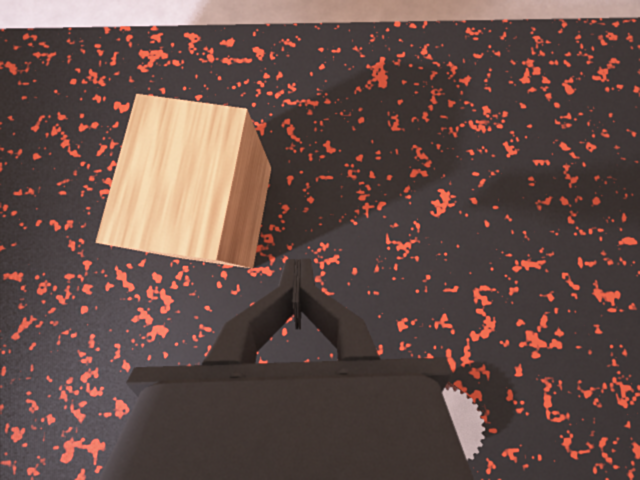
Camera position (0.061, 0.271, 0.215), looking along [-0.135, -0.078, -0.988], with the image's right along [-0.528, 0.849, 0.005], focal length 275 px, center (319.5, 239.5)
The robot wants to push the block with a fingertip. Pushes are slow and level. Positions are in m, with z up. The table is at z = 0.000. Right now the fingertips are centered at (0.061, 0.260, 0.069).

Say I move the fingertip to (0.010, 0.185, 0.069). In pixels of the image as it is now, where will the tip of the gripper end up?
(237, 127)

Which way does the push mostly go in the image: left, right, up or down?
up

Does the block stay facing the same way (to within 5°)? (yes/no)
no

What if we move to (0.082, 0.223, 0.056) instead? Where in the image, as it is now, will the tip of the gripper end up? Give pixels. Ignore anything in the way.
(227, 270)

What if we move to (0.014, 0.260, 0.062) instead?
(343, 203)

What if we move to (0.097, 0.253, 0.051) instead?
(258, 321)

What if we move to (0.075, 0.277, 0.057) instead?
(313, 310)

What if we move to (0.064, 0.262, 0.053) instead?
(302, 279)

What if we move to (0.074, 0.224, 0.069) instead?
(228, 257)

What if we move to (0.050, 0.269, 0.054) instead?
(324, 265)
